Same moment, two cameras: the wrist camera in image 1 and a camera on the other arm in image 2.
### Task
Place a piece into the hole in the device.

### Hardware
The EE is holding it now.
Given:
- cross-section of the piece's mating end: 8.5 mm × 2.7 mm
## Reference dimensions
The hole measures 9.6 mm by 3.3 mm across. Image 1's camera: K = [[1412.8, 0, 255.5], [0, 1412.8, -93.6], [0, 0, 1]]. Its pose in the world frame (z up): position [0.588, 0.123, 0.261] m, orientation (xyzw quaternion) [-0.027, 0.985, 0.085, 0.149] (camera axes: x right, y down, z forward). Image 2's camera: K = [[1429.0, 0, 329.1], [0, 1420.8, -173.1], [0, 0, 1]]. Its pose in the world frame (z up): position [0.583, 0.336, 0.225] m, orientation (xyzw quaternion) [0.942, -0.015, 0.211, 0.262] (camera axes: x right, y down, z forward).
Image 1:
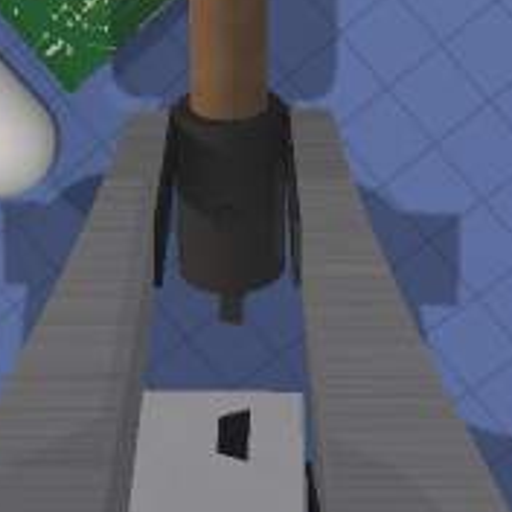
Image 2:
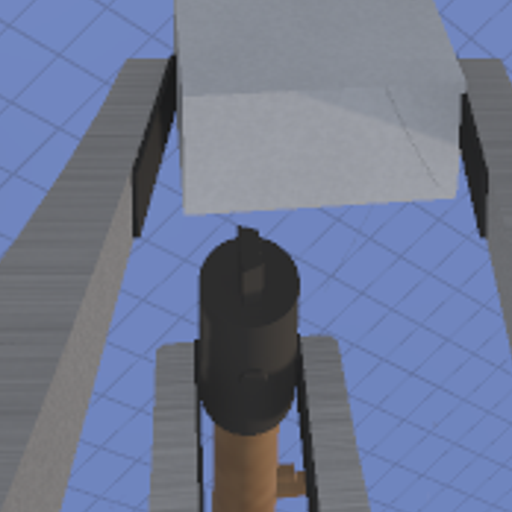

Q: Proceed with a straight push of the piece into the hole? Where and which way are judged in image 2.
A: Not yet. Tilt the piece's back end 5° to the near side, pivoting on its tip. Then guide it straight in.
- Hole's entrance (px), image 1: (233, 434)
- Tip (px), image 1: (232, 309)
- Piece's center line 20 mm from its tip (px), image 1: (230, 152)
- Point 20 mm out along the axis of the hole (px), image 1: (231, 292)
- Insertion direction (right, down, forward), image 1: [0.01, 0.96, 0.28]
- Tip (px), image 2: (250, 247)
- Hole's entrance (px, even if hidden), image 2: (252, 130)
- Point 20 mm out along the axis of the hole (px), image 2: (249, 260)
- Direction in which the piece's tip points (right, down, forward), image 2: [0.04, -0.87, -0.49]
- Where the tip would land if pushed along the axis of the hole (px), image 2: (252, 130)
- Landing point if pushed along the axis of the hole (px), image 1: (233, 435)
